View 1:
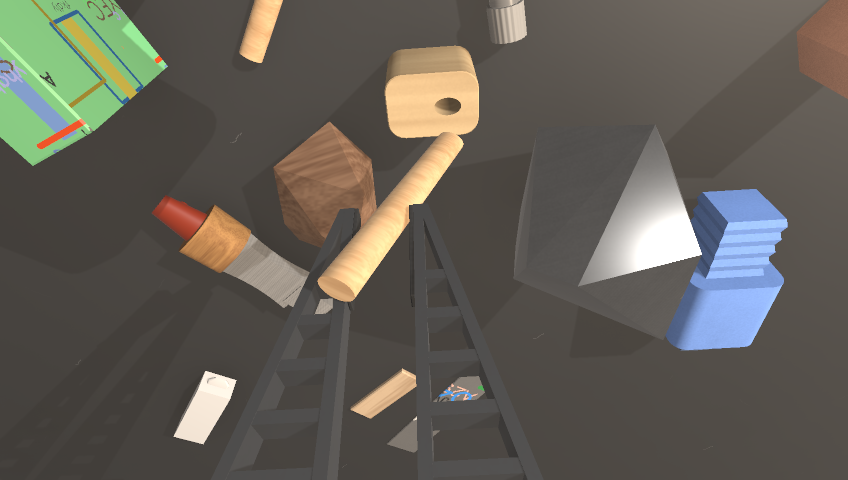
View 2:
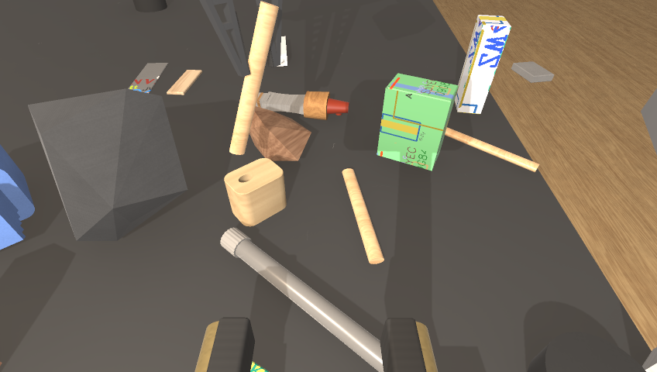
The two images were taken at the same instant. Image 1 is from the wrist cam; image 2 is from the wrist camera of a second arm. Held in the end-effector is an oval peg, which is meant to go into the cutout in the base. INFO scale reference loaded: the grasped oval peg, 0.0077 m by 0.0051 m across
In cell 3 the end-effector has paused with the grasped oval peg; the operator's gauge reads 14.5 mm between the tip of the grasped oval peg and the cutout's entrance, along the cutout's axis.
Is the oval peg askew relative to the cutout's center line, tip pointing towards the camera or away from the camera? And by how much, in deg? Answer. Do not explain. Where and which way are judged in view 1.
6 deg away
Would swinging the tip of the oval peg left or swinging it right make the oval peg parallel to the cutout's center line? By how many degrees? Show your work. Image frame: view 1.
Tip at (450, 140)
50 mm back along its center line: (380, 232)
If it were straight, that would be at (465, 248)
The difference has a component of 81.8 px left
At about 4.65 px/mm, that's 81.8 / 4.65 = 17.6 mm
Its tail end leans asin(17.6 / 50) = 21° that way, so its tip points right
=> 21 deg left
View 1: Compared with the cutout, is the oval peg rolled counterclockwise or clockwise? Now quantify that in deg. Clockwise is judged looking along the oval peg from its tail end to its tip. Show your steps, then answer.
Across its tip, its midline runs from (439, 136) to (462, 145)
Matched to the cutout, that would run from (438, 139) to (463, 142)
So it's rolled about 18° clockwise
=> 18 deg clockwise
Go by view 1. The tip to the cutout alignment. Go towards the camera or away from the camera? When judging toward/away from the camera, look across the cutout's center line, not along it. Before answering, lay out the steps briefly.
View 1: tip at (450, 140), cutout at (447, 106)
View 2: tip at (236, 152), cutout at (245, 178)
Let g be the gap along the axis, d the offset away from view 1's camera, and s the offset to the right in view 1
s ≈ -0.4 mm
In view 1 it looks 9.8 mm out along the axis: 0.4 g + 0.92 d = 9.8
In view 2 it looks 13.7 mm out along the axis: 0.77 g + 0.56 d - 0.31 s = 13.7
Solving: g = 14.5 mm, d = 4.4 mm
=> Towards
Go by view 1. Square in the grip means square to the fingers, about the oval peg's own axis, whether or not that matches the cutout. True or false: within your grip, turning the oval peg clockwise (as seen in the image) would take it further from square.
True
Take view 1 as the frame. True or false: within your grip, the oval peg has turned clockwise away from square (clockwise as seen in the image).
True
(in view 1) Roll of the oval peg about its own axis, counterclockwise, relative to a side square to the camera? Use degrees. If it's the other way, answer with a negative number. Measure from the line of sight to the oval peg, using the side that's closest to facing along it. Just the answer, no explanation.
18
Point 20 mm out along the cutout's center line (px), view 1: (451, 135)
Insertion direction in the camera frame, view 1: [-0.02, -0.62, 0.79]
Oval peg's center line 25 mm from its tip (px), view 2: (247, 106)
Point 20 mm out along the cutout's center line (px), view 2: (239, 147)
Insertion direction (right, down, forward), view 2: [-0.01, 0.74, 0.67]
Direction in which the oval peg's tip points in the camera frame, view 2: [-0.32, 0.81, 0.48]
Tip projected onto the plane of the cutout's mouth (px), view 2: (241, 174)
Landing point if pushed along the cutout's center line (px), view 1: (448, 119)
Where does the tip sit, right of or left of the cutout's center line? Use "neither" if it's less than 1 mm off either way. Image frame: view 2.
Left
